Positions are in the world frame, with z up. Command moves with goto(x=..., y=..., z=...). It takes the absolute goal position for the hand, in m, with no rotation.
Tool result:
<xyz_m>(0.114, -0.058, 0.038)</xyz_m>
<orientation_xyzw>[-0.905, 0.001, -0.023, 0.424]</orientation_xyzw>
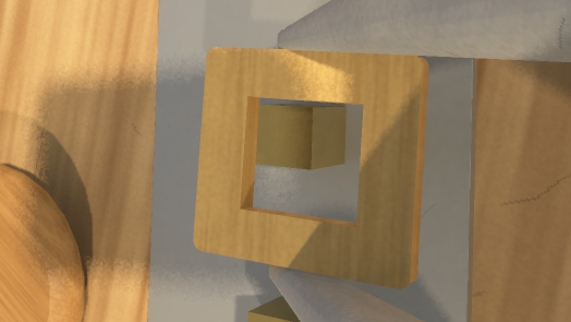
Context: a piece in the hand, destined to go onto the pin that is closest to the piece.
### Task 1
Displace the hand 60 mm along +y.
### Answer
goto(x=0.114, y=0.002, z=0.038)
